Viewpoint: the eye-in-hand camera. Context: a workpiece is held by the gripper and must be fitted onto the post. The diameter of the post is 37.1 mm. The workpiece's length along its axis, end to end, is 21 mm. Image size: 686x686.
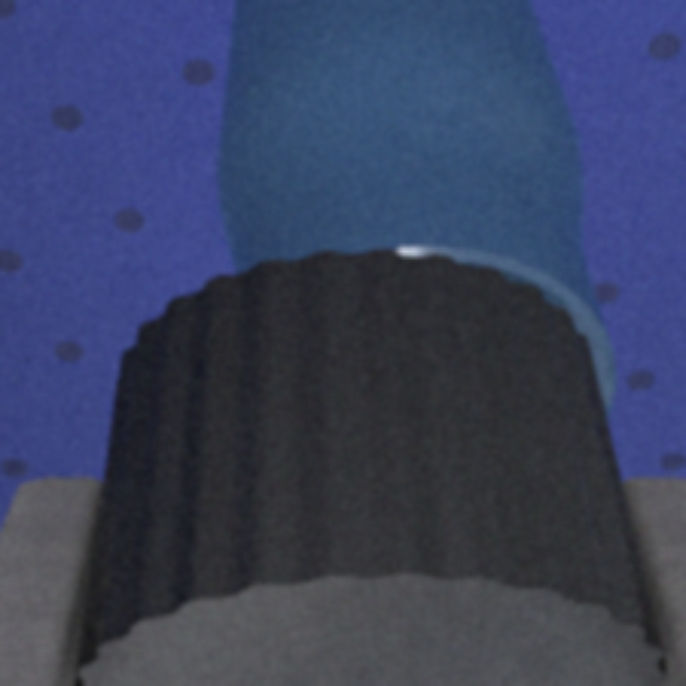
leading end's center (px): (355, 389)
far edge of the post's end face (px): (432, 524)
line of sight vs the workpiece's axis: 63°
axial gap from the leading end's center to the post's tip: 5.1 mm
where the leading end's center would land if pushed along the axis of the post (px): (353, 338)
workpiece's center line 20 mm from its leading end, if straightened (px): (368, 649)
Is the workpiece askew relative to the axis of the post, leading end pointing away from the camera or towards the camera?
towards
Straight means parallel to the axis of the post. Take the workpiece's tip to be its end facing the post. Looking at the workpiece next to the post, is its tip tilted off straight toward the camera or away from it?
Its tip is tilted off toward the camera.
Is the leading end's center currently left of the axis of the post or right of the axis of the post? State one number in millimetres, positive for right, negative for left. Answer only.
-6.2
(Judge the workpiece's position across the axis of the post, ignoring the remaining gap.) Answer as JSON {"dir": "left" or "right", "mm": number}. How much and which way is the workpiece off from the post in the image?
{"dir": "left", "mm": 6.2}
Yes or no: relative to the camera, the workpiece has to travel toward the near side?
No
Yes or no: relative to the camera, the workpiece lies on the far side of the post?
No
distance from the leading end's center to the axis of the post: 10.8 mm
